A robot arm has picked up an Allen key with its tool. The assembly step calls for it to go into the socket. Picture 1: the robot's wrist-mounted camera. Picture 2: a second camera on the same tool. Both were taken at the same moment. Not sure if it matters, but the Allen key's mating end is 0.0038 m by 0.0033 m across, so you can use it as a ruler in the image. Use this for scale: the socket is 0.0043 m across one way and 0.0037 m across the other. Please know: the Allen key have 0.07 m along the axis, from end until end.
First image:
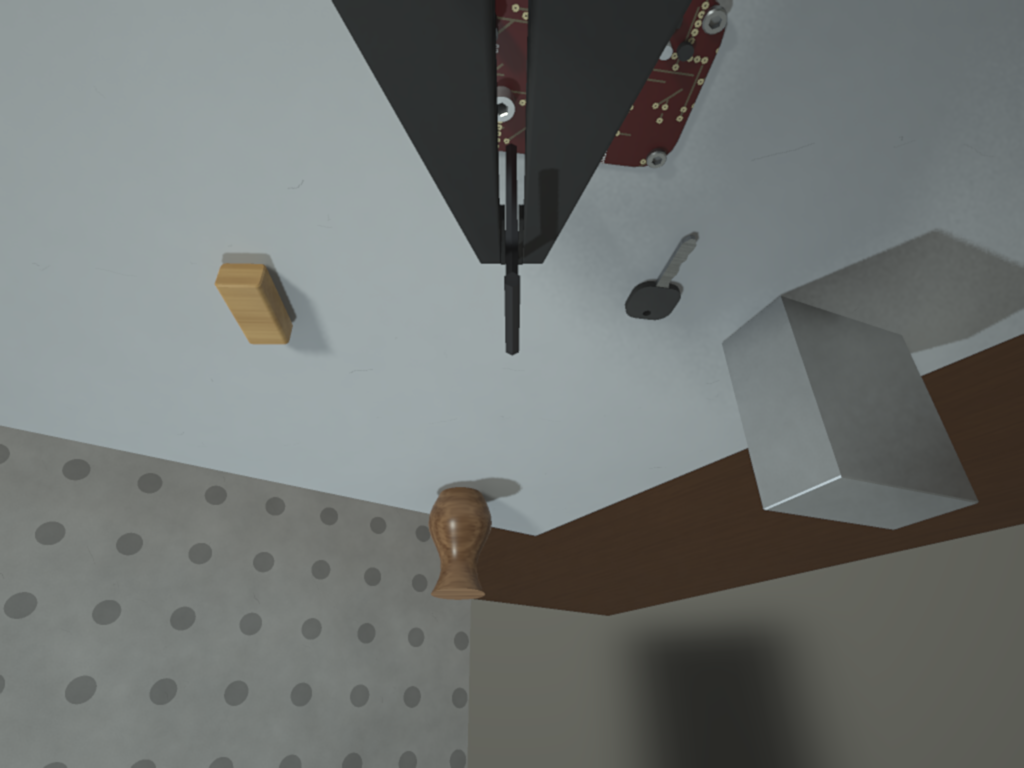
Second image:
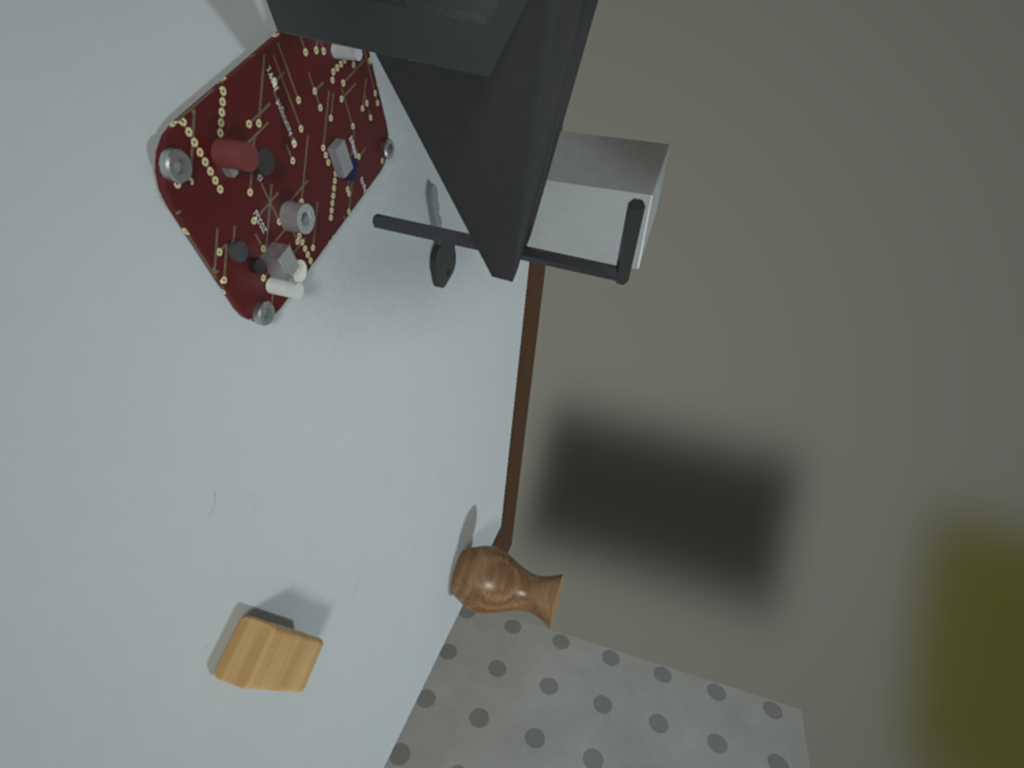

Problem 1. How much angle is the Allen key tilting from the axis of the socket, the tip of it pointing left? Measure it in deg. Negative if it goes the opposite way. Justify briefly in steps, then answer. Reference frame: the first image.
Tip at (511, 148)
50 mm back along its center line: (511, 283)
If it were straight, that would be at (514, 276)
The difference has a component of 2.2 px left
At about 4.01 px/mm, that's 2.2 / 4.01 = 0.5 mm
Its tail end leans asin(0.5 / 50) = 1° that way, so its tip points right
=> -1
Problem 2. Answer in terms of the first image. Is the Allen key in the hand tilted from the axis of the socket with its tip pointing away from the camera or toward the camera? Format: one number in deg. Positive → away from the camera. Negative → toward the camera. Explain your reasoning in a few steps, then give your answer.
If it were straight, the Allen key would be seen about 36° from end-on
It's seen about 39° from end-on
Its tail end leans 39 - 36 = 3° away from the camera, so its tip points toward the camera
=> -3
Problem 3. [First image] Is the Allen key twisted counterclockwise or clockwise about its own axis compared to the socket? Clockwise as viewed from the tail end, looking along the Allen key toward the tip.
Counterclockwise
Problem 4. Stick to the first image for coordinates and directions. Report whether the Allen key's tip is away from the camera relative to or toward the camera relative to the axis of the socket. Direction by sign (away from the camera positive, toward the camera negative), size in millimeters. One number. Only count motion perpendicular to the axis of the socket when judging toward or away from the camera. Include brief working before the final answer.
The first image: tip at (511, 148), socket at (501, 109)
The second image: tip at (375, 220), socket at (306, 219)
Let g be the gap along the axis, d the offset away from the first image's camera, and s the offset to the right in the first image
s ≈ 2.8 mm
In the first image it looks 10.1 mm out along the axis: 0.53 g + 0.84 d - 0.01 s = 10.1
In the second image it looks 17.5 mm out along the axis: 0.82 g + 0.44 d + 0.35 s = 17.5
Solving: g = 20.7 mm, d = -1.0 mm
=> -1.0
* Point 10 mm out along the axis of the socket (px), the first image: (501, 129)
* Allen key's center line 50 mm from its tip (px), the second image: (552, 259)
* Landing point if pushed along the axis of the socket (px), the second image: (308, 209)
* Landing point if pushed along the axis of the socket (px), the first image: (510, 106)
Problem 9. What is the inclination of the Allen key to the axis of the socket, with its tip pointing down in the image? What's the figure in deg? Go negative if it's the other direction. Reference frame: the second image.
-2
